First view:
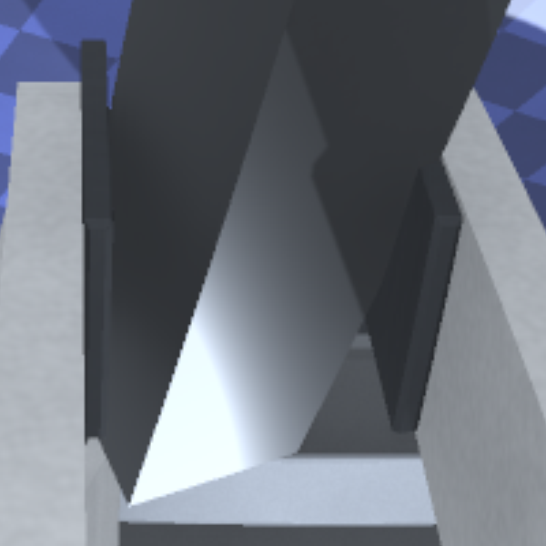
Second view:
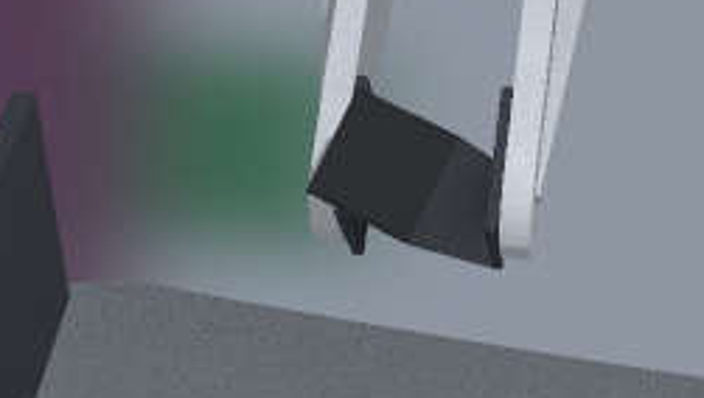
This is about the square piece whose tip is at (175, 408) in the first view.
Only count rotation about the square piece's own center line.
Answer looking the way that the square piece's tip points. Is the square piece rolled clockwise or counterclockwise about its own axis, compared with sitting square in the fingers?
Counterclockwise
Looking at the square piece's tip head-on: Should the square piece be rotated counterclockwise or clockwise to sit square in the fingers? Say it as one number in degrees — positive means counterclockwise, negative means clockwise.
+21
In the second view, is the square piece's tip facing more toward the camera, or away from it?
Toward
